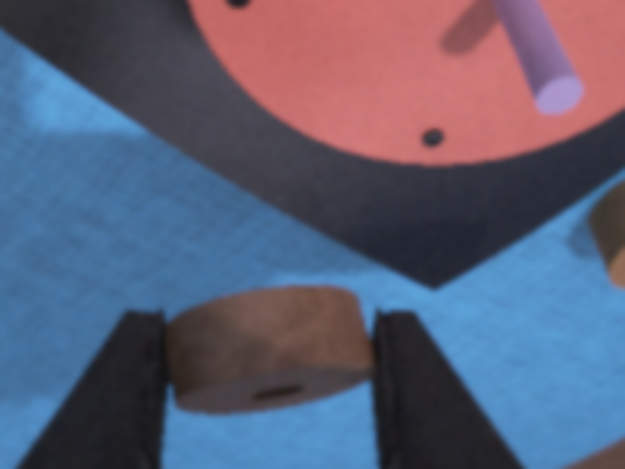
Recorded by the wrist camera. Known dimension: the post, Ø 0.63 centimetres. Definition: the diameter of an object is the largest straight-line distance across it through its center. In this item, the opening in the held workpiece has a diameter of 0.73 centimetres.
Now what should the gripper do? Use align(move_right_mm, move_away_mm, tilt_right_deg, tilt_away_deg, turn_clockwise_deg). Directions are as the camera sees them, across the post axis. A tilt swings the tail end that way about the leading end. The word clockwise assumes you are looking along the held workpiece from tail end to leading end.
align(43.4, -24.7, -7, -15, 0)
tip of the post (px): (559, 96)
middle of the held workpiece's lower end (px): (262, 318)
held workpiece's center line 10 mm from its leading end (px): (275, 383)
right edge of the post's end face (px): (583, 90)
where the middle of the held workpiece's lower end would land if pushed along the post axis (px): (262, 270)
